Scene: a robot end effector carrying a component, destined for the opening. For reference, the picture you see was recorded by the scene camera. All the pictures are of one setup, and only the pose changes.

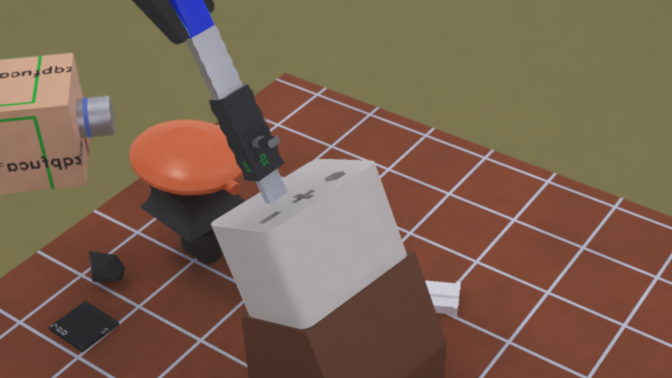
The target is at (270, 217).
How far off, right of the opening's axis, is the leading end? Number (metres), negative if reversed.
0.005
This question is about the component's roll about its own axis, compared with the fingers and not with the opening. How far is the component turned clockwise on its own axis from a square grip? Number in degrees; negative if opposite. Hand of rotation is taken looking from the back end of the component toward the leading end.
18.2
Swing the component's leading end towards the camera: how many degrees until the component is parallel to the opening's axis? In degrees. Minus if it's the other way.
2.1
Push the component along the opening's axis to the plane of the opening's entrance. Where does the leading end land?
(282, 213)

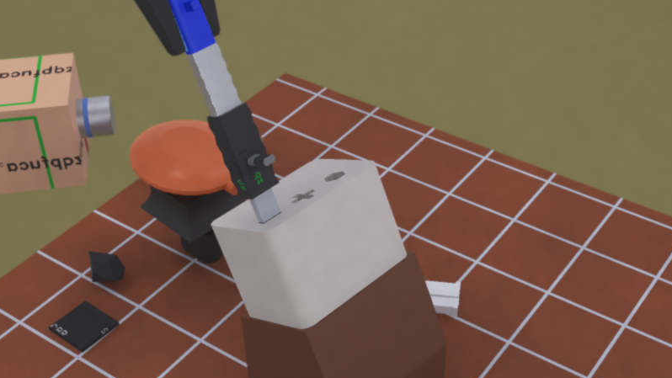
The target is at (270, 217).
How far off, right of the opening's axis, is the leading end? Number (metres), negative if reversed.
0.000
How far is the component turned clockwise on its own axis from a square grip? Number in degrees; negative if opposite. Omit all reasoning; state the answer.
5.5
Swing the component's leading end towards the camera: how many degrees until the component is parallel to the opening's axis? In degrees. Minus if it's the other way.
-0.1
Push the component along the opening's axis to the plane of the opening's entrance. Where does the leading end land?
(270, 217)

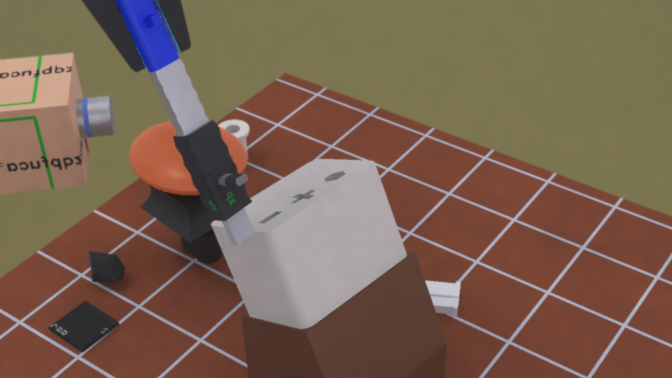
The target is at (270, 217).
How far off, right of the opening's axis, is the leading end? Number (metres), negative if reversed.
-0.011
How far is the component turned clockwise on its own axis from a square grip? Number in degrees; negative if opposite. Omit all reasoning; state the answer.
-27.1
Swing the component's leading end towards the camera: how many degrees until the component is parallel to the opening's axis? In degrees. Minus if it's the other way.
1.3
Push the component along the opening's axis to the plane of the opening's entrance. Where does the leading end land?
(246, 243)

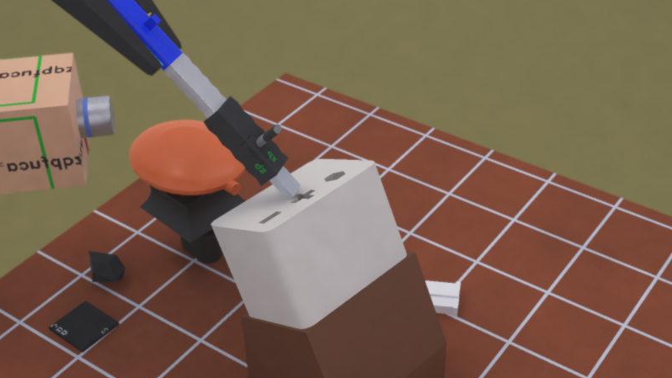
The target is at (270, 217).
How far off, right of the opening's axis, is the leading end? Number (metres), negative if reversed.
0.011
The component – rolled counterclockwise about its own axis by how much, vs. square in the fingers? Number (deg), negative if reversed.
2.2
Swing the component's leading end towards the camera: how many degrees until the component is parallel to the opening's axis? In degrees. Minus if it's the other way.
-6.1
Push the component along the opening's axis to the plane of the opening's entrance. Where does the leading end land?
(295, 195)

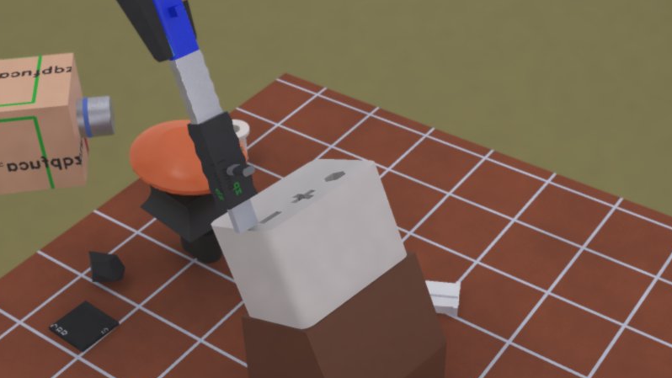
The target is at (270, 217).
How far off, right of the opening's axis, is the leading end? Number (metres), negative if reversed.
-0.009
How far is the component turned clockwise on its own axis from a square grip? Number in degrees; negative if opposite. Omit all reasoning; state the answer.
22.9
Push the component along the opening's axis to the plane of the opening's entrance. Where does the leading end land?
(248, 230)

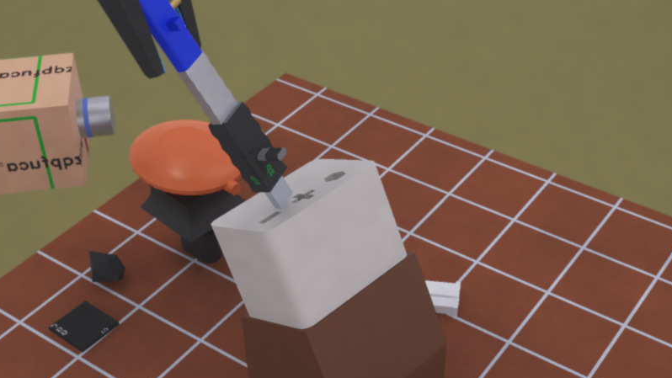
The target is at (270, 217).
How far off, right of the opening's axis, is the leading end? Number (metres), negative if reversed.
0.007
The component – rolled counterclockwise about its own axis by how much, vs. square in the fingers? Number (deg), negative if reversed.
-12.1
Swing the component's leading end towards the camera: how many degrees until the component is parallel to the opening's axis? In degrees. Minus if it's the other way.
14.1
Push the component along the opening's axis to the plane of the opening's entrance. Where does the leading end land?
(286, 206)

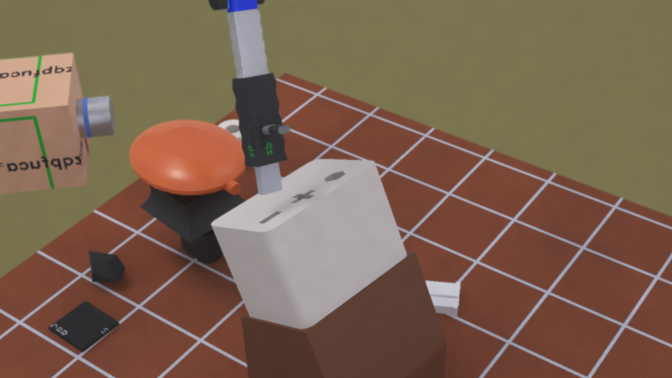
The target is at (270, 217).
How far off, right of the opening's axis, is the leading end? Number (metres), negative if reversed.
0.003
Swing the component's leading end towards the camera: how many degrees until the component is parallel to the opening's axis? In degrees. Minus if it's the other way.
-7.1
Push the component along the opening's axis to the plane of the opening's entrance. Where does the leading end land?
(278, 210)

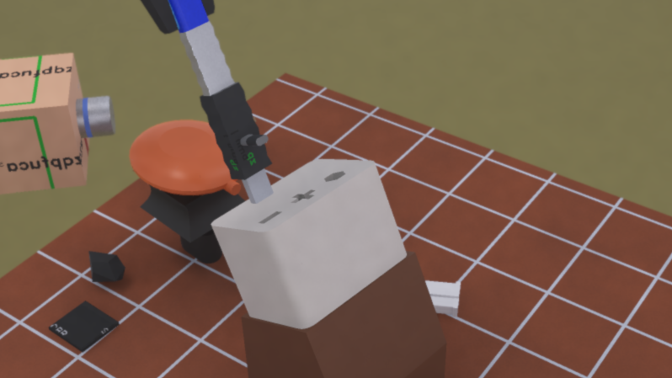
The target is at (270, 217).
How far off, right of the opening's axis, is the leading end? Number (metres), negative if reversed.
0.000
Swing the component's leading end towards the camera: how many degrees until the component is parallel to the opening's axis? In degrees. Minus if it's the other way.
0.0
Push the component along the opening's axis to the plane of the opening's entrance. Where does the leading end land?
(270, 217)
